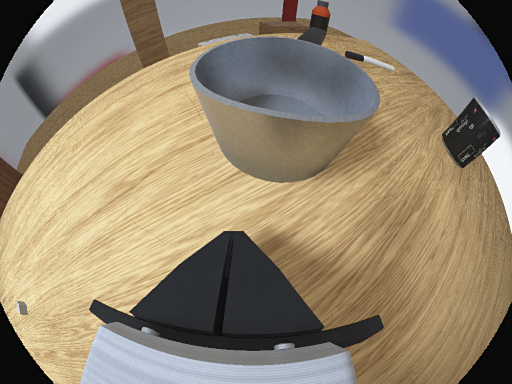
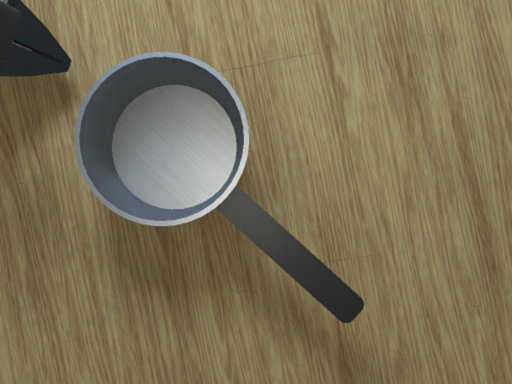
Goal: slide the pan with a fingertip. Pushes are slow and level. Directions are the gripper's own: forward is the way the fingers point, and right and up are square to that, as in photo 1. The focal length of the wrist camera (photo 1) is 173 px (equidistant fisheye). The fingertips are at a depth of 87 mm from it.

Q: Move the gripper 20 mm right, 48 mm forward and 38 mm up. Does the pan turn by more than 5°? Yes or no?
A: No
